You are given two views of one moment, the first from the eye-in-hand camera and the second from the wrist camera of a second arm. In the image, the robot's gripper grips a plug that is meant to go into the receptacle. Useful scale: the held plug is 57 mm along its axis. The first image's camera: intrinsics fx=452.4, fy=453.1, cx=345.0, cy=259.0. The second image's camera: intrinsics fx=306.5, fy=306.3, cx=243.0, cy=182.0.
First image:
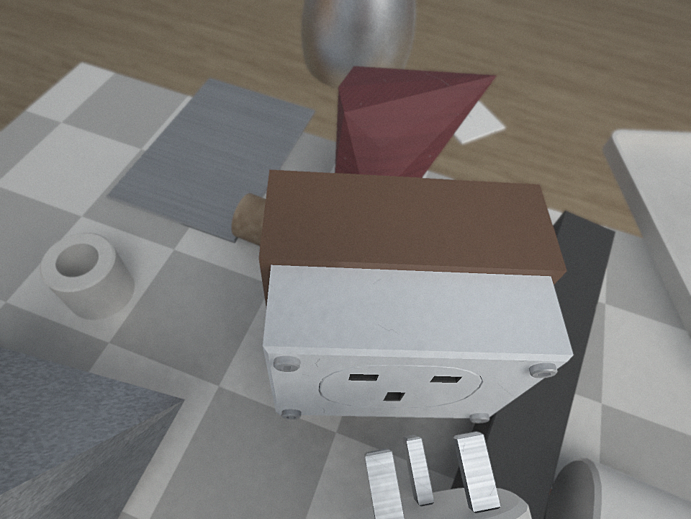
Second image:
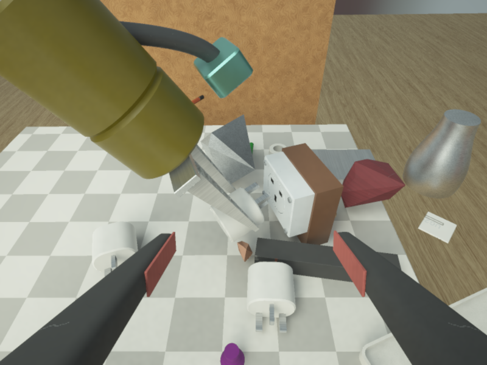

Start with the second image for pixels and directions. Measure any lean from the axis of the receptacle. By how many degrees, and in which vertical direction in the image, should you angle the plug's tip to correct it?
18° down

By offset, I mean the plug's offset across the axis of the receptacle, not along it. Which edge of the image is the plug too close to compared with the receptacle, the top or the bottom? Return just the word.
top

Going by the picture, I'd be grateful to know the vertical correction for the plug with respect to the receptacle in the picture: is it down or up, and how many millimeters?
Down, 0.7 mm

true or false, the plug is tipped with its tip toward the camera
true

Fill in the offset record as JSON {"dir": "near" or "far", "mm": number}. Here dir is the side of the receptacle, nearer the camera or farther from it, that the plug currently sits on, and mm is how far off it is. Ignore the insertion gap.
{"dir": "near", "mm": 5.0}
